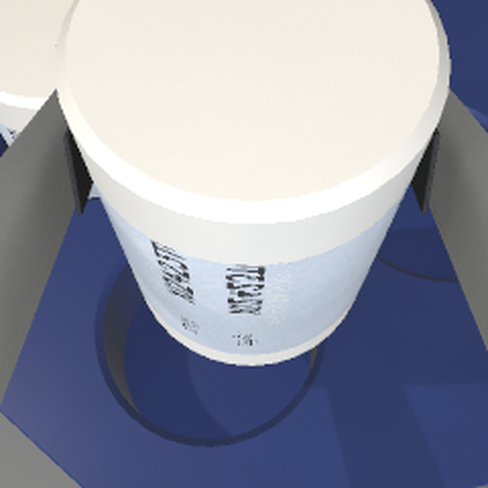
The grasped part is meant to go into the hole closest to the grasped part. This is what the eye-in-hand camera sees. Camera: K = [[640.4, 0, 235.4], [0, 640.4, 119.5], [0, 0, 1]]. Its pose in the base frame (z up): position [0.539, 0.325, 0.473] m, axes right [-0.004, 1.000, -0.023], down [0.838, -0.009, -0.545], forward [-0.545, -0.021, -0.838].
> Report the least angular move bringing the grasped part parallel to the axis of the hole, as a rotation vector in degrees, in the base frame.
[1, 0, 0]

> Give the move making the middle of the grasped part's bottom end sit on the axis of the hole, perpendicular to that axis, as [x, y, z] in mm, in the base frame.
[8.9, -11.1, 0.0]

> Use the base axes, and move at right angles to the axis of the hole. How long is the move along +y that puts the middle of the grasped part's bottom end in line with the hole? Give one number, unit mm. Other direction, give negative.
-11.1

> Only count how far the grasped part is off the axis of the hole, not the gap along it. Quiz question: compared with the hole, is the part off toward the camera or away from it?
Away from it

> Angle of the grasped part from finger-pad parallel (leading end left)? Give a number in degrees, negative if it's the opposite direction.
1

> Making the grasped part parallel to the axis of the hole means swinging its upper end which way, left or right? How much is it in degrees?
0 degrees

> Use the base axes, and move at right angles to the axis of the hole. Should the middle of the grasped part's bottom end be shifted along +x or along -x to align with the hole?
+x

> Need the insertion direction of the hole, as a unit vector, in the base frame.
[0.00, 0.00, -1.00]

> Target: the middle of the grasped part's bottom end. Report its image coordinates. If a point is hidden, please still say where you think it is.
(249,249)

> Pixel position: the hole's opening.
(210,317)

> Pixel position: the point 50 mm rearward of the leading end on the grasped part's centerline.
(250,151)

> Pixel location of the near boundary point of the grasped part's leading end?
(261,357)

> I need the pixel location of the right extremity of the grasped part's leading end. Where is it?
(351,239)

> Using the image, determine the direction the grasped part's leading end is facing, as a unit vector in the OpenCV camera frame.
[0.01, 0.54, 0.84]

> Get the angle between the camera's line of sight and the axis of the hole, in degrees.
16 degrees

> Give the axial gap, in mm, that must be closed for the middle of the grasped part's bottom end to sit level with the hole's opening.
28.2 mm

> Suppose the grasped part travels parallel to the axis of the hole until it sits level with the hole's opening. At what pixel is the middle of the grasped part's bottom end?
(249,286)
